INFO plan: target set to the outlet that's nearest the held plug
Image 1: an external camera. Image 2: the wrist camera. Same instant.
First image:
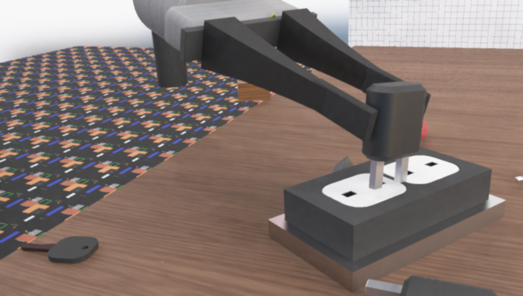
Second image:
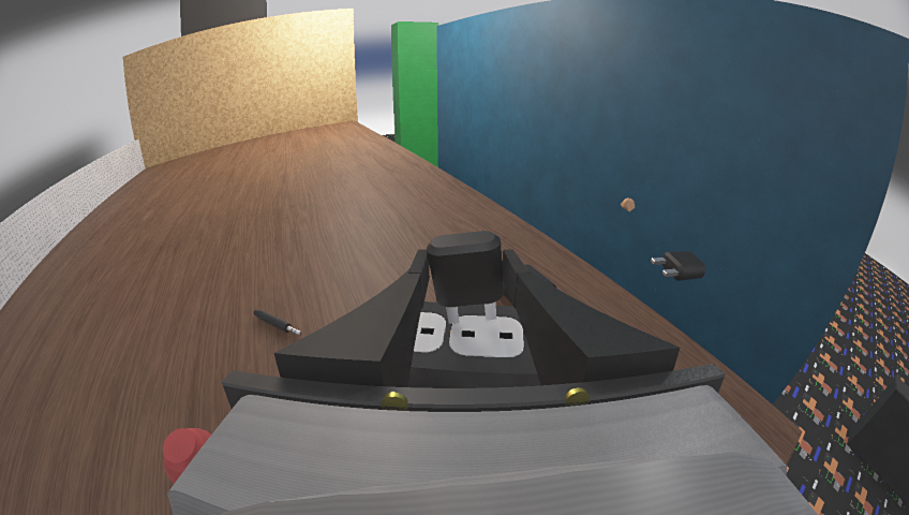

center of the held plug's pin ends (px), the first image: (388, 185)
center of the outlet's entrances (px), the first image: (363, 188)
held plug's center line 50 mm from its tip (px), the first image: (396, 94)
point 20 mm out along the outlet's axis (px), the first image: (364, 154)
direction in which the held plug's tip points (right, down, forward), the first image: [-0.03, 0.97, 0.24]
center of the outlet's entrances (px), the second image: (487, 334)
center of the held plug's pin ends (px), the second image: (472, 319)
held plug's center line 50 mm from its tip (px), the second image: (463, 247)
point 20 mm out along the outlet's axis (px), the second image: (489, 308)
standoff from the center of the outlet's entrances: 2.8 mm
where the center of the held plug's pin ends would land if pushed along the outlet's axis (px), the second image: (472, 323)
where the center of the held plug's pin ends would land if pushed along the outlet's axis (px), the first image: (387, 189)
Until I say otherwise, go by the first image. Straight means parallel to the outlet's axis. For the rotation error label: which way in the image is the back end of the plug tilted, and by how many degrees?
Right, 3°
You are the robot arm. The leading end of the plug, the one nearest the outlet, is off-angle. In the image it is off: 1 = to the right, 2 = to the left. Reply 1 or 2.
2
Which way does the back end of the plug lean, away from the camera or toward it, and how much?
Away from the camera, 7 degrees.
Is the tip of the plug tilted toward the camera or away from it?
toward
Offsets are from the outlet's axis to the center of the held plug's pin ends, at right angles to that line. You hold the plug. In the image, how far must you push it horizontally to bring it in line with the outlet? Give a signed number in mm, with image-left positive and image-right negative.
+12.9 mm
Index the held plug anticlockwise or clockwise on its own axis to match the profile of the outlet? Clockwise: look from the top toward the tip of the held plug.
clockwise
